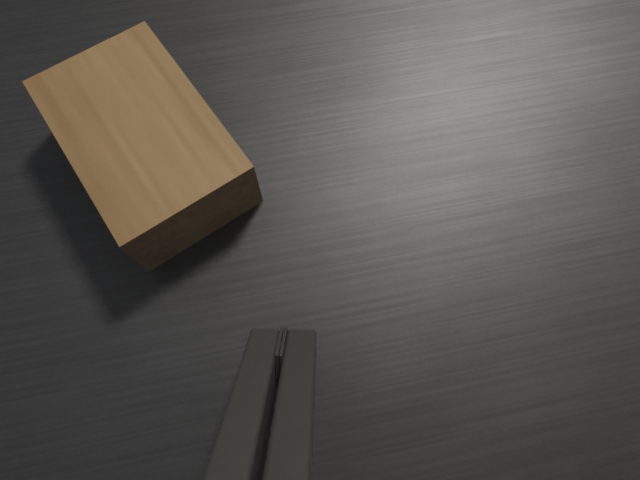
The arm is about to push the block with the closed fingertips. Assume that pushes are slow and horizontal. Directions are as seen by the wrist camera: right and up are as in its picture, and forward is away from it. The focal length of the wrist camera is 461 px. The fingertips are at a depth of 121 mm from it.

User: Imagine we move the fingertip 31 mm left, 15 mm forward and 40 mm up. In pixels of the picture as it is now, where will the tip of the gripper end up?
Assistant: [182, 198]

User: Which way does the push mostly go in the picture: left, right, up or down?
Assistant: up

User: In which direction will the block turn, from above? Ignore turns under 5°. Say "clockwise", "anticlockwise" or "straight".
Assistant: straight

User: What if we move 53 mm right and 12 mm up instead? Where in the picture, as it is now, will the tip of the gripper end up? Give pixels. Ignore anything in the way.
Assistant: [487, 297]

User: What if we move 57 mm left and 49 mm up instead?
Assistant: [65, 158]
